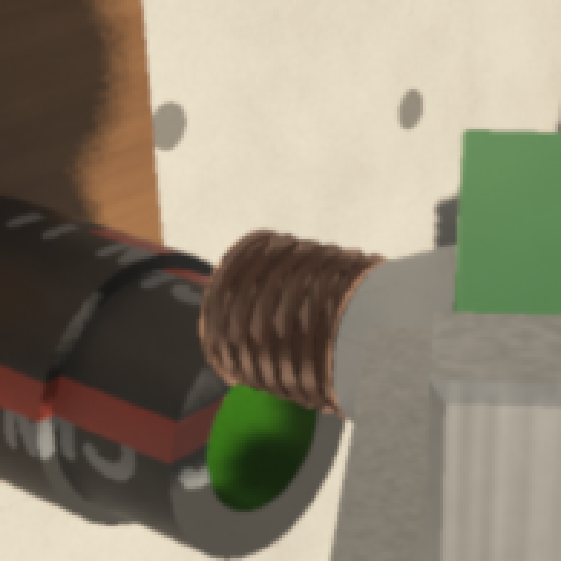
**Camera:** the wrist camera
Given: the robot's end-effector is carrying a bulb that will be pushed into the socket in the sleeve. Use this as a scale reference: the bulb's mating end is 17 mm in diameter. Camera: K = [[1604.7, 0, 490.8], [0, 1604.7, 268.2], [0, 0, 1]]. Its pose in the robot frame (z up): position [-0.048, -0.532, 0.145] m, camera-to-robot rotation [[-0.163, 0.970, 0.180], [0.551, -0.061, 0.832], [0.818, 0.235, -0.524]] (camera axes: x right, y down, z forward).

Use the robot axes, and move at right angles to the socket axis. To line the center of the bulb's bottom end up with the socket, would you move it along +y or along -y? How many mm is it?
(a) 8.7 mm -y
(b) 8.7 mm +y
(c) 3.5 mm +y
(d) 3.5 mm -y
b
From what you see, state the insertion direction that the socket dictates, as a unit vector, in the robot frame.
[0.00, 0.00, -1.00]
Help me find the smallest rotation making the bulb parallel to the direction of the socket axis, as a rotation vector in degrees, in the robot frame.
[4, 1, 0]
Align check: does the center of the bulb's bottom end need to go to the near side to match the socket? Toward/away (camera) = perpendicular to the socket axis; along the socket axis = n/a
No
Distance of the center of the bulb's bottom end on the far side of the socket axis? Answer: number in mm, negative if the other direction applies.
-13.6
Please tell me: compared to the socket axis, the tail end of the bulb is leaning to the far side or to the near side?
Far side
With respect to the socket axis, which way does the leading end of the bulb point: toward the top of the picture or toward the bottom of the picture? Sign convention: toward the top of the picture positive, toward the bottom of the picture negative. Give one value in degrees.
-3
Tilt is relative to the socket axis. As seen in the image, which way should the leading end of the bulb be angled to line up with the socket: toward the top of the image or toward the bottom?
top
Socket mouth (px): [265, 434]
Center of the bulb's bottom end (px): [248, 304]
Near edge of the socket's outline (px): [215, 419]
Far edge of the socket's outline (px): [310, 448]
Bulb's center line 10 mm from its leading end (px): [325, 326]
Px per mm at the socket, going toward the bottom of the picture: 9.0
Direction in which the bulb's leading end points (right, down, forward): [-0.86, -0.21, 0.46]
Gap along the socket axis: 2.4 mm
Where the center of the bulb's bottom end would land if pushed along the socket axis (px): [231, 299]
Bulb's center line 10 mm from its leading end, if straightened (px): [321, 329]
